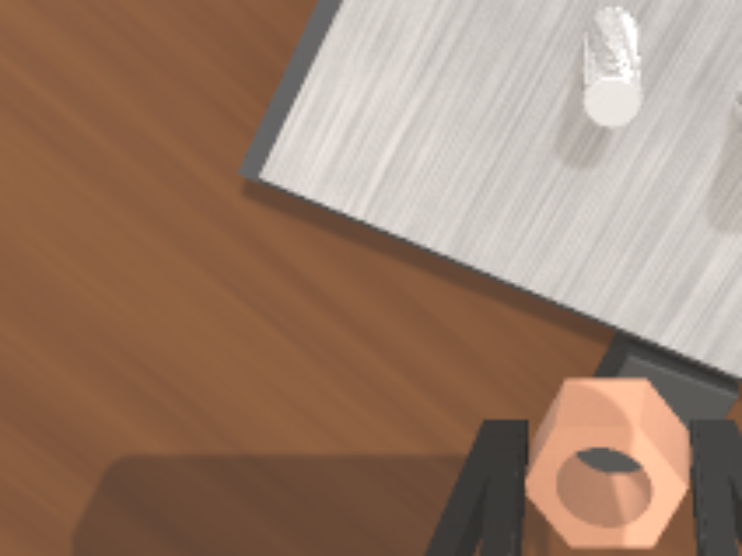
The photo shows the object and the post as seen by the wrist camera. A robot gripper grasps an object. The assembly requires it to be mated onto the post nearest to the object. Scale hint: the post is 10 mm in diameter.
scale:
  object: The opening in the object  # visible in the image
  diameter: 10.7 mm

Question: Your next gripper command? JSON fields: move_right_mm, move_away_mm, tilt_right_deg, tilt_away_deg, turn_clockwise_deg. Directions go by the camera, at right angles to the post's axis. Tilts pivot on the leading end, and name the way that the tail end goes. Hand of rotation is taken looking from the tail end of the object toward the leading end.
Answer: {"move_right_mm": 0.1, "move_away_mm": -1.6, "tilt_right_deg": 7, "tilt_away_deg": 2, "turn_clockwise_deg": 0}
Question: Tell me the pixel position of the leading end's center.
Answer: (613, 436)
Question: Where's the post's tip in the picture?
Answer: (612, 103)
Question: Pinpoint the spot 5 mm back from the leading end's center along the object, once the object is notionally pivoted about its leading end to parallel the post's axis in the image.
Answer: (613, 467)
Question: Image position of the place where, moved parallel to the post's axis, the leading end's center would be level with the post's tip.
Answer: (611, 111)
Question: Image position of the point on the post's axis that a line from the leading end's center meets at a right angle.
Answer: (613, 425)
